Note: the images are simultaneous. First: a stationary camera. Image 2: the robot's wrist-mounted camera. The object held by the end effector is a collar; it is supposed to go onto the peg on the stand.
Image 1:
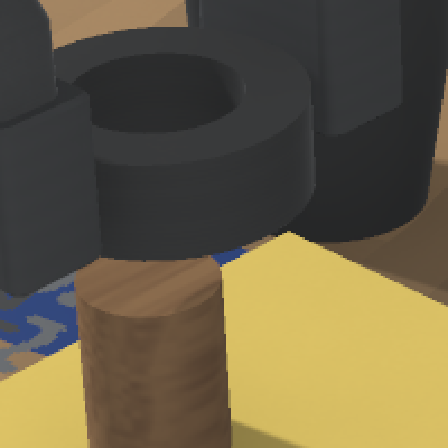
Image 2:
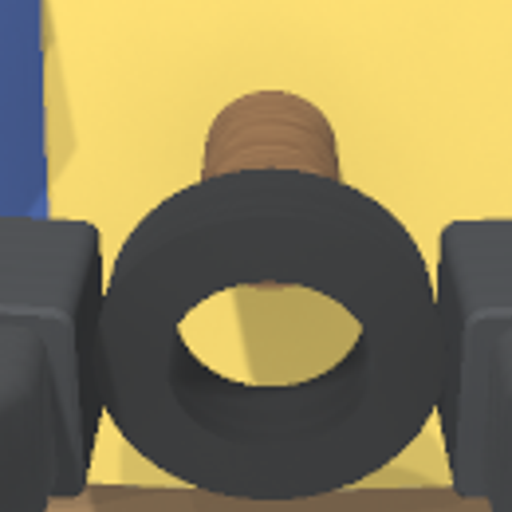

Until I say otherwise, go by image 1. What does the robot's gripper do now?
Move the collar 2.0 mm to the left and 2.2 mm further from the camera. Then slide it straight on.
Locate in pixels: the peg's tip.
(147, 277)
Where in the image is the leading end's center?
(162, 185)
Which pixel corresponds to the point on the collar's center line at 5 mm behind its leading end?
(159, 137)
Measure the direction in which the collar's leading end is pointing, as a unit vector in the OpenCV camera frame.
[0.10, 0.92, 0.37]
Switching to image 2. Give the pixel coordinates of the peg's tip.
(270, 225)
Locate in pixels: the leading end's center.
(270, 310)
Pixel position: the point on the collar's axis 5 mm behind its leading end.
(269, 339)
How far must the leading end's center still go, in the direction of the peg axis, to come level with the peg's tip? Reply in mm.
11.0 mm
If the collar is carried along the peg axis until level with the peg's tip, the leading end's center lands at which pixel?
(270, 253)
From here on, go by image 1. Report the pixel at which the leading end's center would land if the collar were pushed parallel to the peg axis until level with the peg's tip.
(169, 288)
